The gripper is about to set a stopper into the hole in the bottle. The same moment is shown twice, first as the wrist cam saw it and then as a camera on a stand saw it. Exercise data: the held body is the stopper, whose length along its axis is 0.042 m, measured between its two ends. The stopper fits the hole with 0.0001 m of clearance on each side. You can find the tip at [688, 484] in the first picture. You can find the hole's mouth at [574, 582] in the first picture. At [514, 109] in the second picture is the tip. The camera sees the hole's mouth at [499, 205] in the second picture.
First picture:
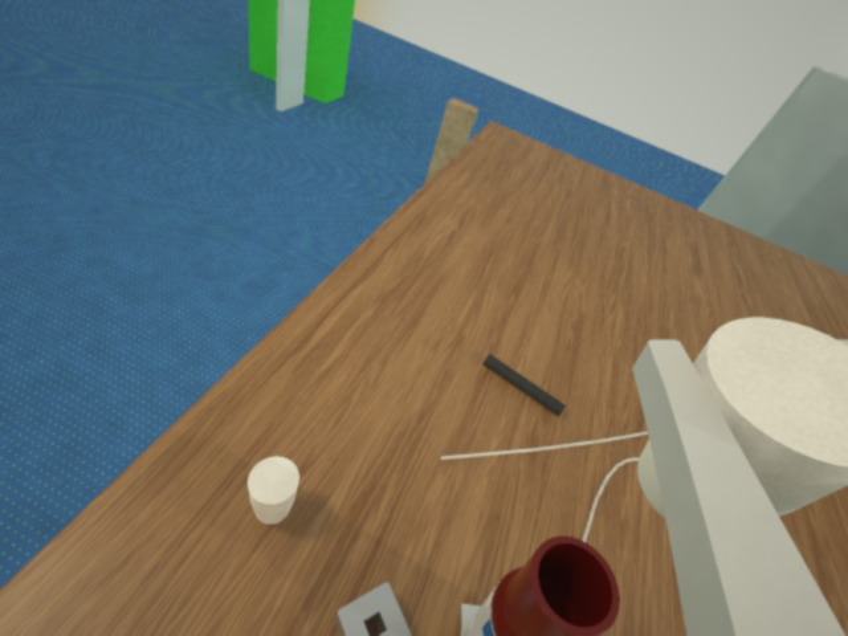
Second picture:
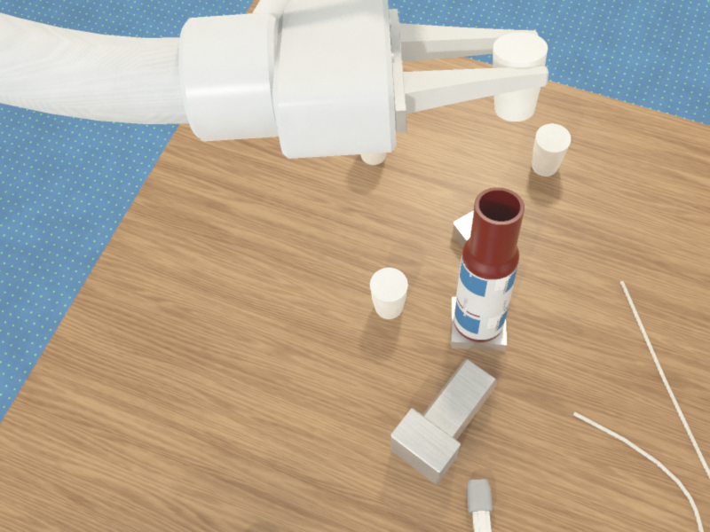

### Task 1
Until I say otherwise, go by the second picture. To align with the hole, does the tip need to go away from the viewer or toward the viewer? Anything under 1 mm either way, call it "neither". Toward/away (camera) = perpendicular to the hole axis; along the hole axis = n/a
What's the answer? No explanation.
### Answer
toward
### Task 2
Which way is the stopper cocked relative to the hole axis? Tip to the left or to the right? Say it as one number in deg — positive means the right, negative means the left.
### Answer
4
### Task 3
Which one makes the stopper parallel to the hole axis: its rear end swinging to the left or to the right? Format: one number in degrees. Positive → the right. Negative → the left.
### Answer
4
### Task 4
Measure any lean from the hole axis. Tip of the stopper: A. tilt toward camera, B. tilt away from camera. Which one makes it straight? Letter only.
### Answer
B
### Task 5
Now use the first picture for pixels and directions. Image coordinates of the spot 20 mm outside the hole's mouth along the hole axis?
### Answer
[594, 566]
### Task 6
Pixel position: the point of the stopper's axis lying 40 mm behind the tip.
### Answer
[794, 390]
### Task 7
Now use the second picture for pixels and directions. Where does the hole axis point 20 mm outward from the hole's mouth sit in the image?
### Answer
[503, 185]
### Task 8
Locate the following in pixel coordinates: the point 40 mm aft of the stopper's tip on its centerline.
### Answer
[519, 51]
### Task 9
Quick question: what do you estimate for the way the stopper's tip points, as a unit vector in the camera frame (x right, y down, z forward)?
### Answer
[0.07, 0.66, 0.75]
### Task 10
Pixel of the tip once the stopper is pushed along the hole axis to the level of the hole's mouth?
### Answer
[497, 203]
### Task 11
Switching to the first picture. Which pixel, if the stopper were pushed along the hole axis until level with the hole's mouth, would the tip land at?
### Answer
[571, 585]
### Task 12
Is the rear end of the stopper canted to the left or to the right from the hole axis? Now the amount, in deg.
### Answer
left, 5 deg
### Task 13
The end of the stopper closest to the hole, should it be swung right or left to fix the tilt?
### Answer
It should be swung left.
